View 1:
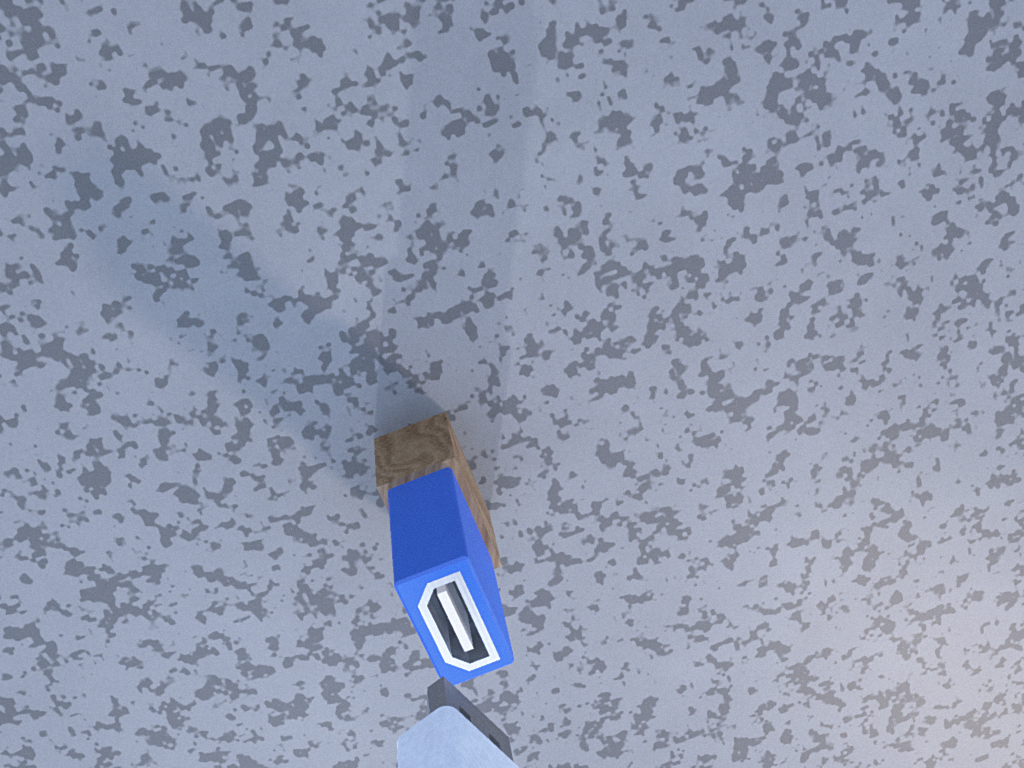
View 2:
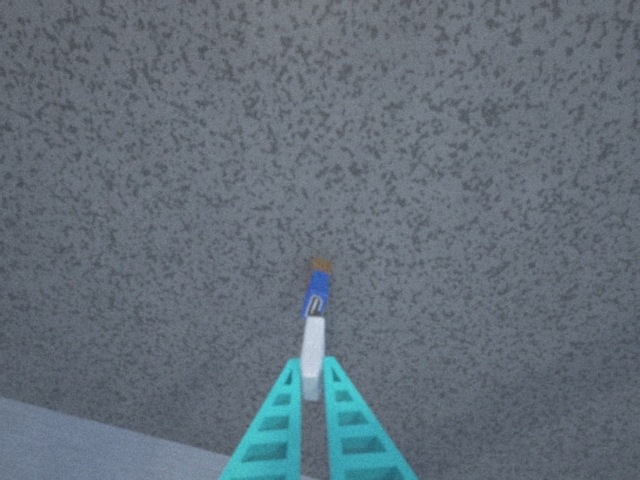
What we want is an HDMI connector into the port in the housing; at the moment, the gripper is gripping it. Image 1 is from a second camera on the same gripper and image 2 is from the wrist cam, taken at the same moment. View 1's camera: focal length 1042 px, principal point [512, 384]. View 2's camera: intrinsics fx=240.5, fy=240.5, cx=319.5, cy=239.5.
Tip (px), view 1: [463, 715]
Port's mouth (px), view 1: [456, 625]
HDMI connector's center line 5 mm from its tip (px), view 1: [466, 741]
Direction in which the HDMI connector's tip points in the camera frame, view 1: [-0.13, -0.38, 0.91]
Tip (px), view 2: [317, 319]
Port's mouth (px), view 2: [314, 307]
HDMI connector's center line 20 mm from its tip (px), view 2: [314, 349]
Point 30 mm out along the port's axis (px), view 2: [309, 345]
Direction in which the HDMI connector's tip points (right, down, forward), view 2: [0.06, -0.39, 0.92]
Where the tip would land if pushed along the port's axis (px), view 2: [318, 303]
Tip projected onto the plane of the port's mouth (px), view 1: [453, 646]

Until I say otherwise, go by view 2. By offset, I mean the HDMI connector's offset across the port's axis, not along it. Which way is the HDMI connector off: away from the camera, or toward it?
toward

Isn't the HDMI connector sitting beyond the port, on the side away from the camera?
No

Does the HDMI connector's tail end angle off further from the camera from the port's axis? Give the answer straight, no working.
Yes

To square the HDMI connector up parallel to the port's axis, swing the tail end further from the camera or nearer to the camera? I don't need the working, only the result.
Nearer

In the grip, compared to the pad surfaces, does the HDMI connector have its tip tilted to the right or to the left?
Right

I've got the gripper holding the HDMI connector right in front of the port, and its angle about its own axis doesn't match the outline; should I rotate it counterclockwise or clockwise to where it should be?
Rotate it 18.0° clockwise.

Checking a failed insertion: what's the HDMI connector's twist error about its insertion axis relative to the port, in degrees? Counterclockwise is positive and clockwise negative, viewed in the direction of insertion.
18.0°
